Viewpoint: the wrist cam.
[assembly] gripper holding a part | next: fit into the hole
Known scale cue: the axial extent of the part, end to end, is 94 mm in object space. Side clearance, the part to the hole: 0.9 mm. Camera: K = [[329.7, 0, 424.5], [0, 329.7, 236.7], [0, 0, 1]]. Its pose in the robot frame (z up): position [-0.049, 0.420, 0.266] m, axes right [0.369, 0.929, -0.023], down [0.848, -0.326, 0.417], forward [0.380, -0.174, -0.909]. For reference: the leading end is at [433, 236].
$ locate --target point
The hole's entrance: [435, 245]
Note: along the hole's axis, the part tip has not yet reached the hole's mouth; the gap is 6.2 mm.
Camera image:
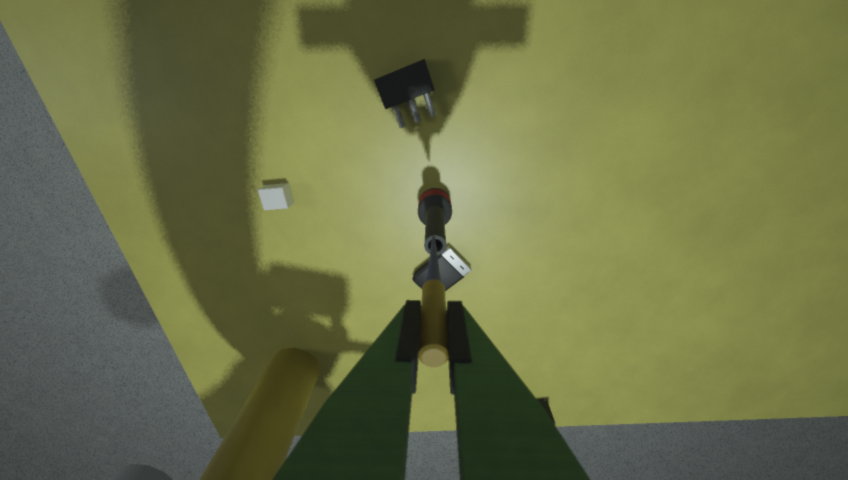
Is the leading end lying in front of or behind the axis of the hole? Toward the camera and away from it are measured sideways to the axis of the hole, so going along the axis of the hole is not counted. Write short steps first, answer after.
Leading end at [433, 236], hole at [435, 245]
Gap along the axis ≈ 6.2 mm
Pushed straight in, it lands at [433, 232]
Its miss has a component of 13.1 px toward the viewer
Scale that way ≈ 1.5 px/mm
Offset = 13.1 / 1.5 = 8.7 mm
Final answer: In front
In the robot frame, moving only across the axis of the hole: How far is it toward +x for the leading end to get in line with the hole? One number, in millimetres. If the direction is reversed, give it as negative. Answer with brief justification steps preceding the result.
Move to the right ≈ 1.0 mm, along [0.35, 0.94, 0.00]
Move away from the viewer ≈ 8.7 mm, along [0.94, -0.35, 0.00]
x: 1.0 × 0.35 + 8.7 × 0.94 = 8.5 mm
Final answer: 8.5
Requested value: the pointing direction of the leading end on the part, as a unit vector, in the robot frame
[0.00, 0.00, -1.00]
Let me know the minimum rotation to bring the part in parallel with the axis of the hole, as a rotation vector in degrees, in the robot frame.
[0, 0, 0]
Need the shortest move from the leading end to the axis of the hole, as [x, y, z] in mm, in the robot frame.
[8.5, -2.1, 0.0]
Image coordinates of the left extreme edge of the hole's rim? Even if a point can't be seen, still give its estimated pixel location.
[427, 245]
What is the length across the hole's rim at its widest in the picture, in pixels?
15
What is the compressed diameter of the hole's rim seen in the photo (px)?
13
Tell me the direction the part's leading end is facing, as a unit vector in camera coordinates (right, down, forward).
[0.02, -0.42, 0.91]
